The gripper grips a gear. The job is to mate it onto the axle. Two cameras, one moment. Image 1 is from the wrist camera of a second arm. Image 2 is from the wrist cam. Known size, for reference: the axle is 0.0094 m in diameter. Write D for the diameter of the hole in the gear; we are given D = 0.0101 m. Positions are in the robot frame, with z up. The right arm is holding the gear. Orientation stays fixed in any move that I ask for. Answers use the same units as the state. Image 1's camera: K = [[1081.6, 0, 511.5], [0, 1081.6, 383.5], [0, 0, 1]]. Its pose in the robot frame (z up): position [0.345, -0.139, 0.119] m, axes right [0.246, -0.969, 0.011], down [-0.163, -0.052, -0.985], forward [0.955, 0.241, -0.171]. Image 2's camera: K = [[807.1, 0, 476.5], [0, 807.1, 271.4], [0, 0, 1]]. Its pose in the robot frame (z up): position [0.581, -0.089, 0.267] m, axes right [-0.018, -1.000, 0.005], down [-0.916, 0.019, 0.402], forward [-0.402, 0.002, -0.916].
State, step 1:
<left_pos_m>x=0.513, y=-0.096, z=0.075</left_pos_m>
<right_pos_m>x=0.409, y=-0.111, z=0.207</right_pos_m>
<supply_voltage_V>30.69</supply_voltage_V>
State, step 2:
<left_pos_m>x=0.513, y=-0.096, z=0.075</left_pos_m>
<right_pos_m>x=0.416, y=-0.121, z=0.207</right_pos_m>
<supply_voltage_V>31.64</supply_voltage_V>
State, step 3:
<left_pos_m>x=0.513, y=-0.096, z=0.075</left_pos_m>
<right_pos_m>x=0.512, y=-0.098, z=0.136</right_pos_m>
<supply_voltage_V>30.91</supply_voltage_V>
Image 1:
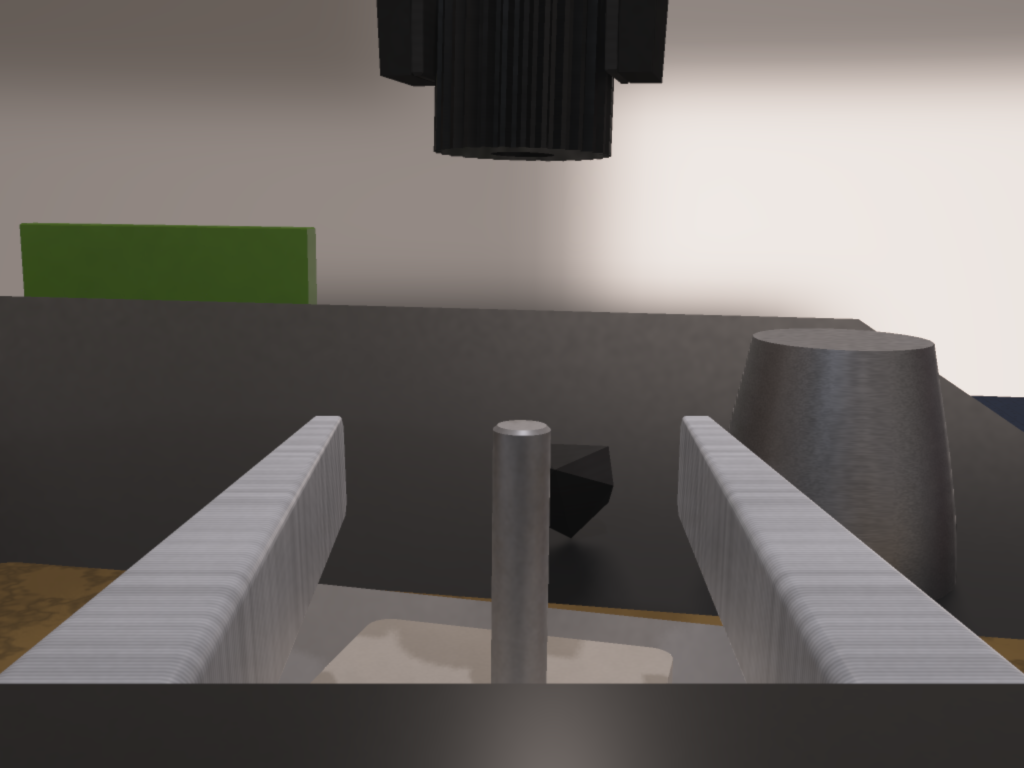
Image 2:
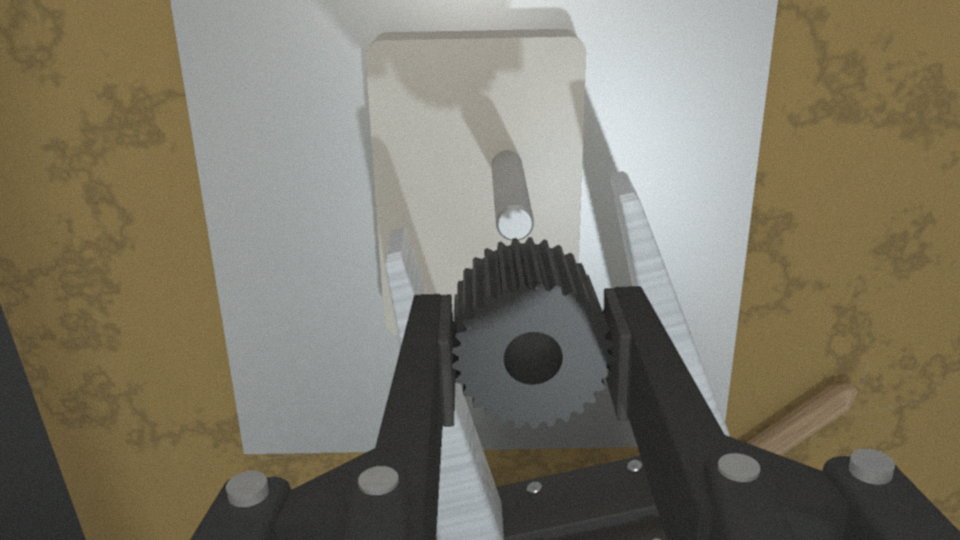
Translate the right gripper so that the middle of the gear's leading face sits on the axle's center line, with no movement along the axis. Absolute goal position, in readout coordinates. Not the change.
x=0.513, y=-0.098, z=0.136
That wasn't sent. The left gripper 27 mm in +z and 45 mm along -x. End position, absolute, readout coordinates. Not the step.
x=0.468, y=-0.096, z=0.102
